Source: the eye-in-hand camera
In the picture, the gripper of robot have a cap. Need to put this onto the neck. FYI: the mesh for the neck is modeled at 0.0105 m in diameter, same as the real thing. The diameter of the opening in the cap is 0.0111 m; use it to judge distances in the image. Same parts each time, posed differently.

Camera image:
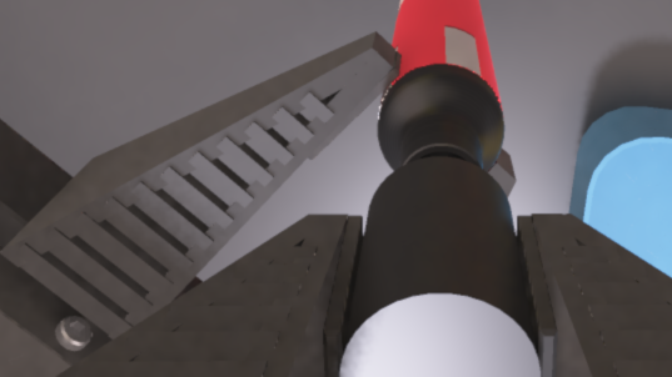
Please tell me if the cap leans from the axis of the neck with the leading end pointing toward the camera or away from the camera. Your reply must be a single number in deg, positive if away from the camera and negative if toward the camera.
0
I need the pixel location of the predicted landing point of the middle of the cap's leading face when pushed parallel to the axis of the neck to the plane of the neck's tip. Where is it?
[439, 184]

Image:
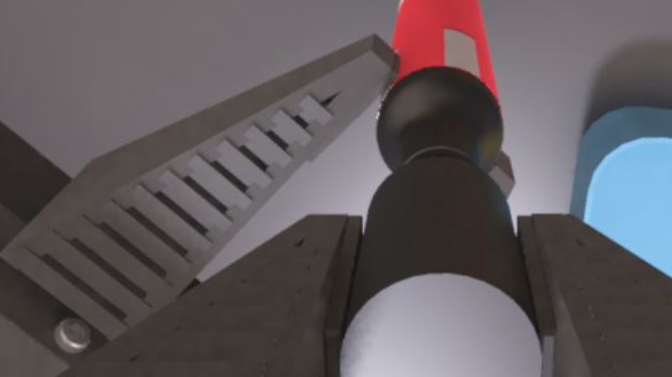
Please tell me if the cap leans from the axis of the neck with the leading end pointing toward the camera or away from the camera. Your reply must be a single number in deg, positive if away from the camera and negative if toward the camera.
4
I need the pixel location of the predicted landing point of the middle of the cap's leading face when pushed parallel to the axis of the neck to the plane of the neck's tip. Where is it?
[438, 187]

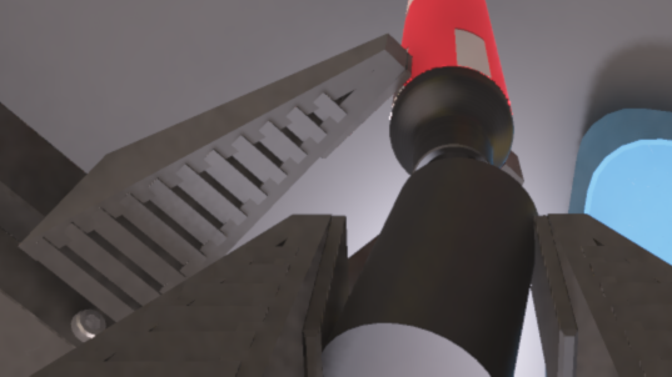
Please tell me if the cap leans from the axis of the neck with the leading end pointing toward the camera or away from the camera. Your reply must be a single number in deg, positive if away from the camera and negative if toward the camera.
-6
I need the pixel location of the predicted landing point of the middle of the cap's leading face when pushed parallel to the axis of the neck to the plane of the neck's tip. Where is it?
[464, 173]

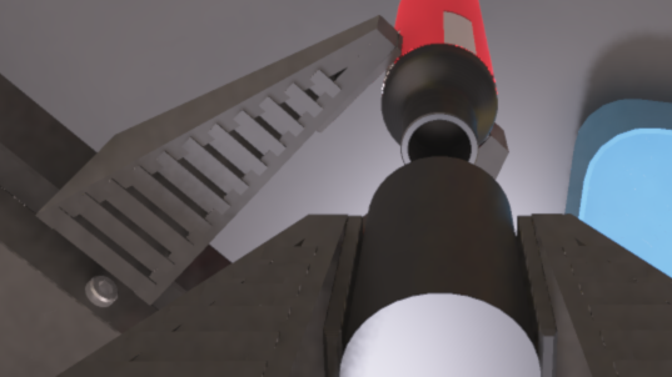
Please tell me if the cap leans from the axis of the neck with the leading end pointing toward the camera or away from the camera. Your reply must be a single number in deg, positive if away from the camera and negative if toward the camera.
0
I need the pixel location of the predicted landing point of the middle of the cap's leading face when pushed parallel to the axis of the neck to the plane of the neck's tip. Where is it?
[439, 149]

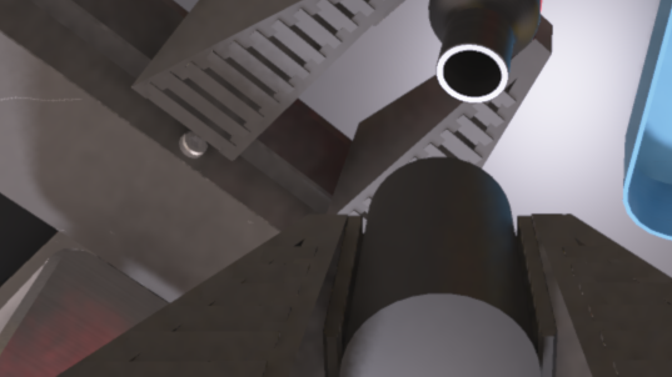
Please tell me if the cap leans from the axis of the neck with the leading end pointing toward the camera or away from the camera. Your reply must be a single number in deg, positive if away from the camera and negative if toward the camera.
19
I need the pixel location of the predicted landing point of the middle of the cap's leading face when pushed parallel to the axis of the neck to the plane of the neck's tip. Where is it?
[471, 64]

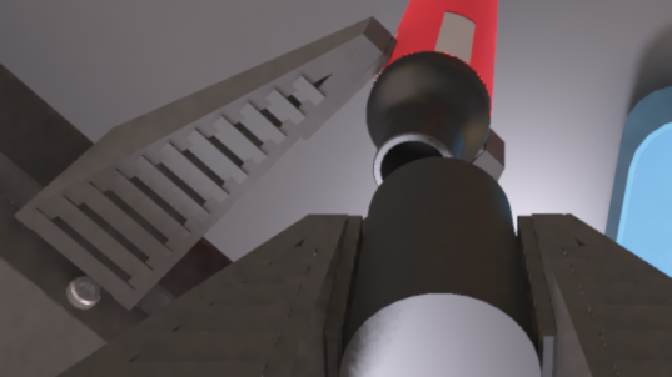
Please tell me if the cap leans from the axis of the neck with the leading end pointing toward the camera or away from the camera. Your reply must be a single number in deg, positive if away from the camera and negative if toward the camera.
3
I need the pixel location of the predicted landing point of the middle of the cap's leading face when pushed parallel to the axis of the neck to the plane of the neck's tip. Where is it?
[447, 173]

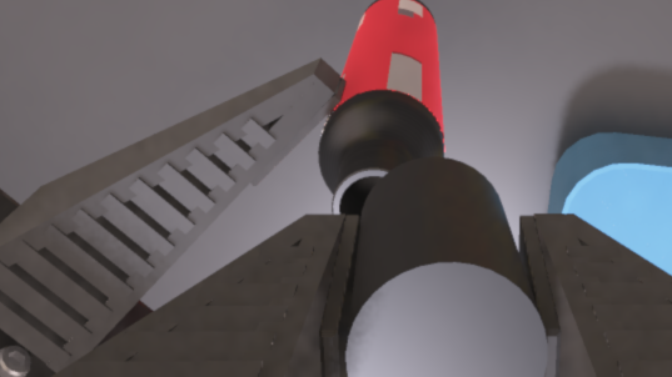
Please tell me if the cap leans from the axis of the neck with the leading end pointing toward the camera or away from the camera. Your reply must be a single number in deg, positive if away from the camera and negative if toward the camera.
4
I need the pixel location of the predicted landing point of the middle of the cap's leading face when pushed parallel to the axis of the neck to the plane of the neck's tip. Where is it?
[432, 188]
